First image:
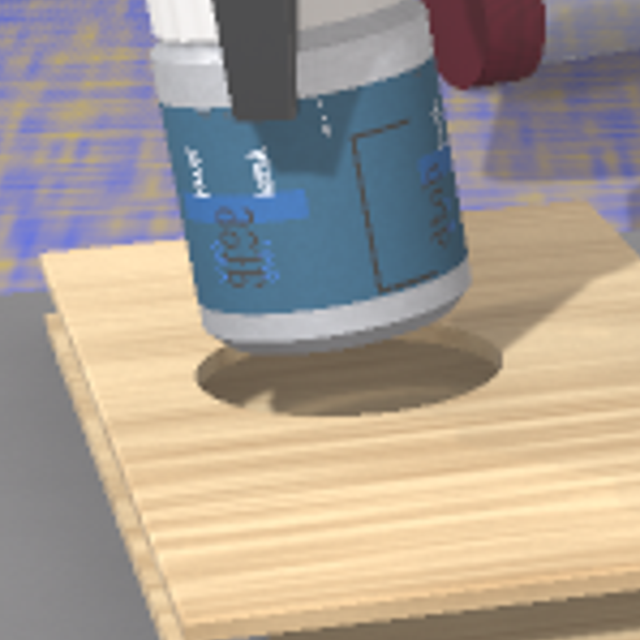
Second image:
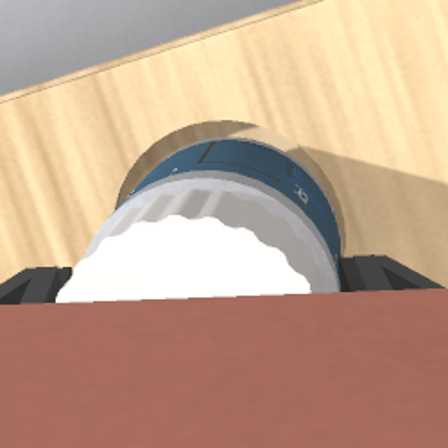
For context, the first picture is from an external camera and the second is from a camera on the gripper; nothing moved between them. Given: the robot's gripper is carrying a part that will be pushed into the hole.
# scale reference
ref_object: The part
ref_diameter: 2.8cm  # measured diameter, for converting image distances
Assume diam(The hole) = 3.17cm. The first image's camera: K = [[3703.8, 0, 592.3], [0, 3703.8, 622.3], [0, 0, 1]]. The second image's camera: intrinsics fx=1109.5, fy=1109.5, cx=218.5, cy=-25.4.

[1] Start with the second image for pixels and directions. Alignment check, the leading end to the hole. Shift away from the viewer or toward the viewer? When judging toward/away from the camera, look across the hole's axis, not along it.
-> Away

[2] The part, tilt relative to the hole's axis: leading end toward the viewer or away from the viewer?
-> Away

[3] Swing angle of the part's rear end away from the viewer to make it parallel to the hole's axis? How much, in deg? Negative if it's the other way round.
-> +8
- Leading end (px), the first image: x=340, y=320
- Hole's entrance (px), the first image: x=349, y=366
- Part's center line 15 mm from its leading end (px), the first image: x=314, y=178
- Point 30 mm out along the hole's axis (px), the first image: x=332, y=80
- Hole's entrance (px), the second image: x=227, y=234
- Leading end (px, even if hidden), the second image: x=232, y=241
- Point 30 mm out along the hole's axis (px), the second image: x=189, y=334
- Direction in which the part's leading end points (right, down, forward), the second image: [0.11, -0.01, 0.99]
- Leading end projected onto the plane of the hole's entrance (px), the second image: x=237, y=228
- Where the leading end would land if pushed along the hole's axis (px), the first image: x=343, y=362
